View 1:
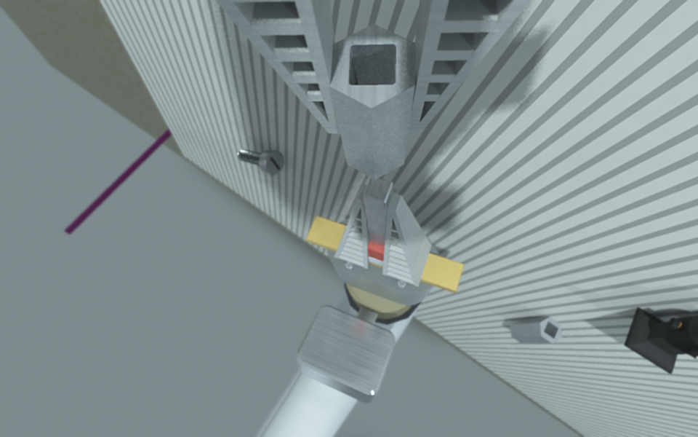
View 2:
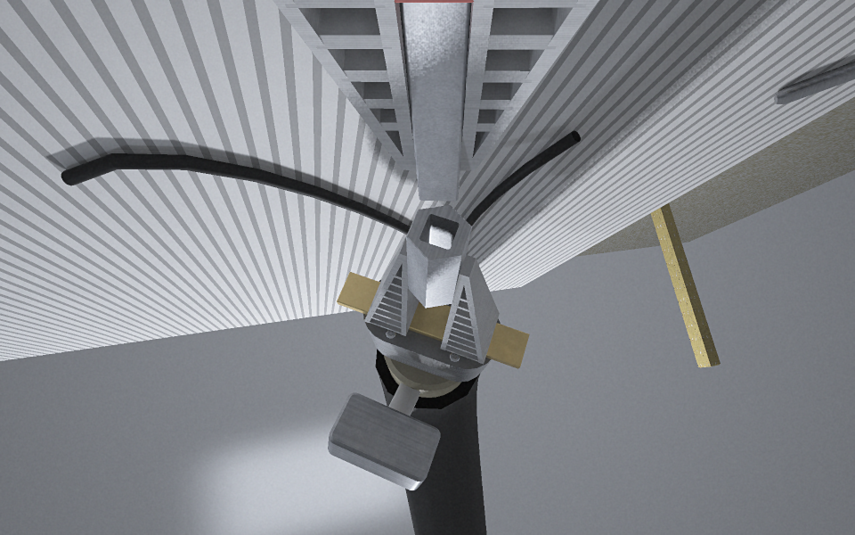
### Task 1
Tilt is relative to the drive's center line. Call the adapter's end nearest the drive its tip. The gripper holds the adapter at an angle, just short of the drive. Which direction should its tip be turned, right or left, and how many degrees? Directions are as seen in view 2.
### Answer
Left, 3 degrees
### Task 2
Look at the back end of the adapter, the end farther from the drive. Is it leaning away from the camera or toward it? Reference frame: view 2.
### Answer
Toward it
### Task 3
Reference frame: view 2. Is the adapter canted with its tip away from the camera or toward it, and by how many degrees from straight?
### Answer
Tip away from the camera, 6°
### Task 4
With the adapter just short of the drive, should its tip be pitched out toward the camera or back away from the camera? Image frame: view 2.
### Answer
Out toward the camera
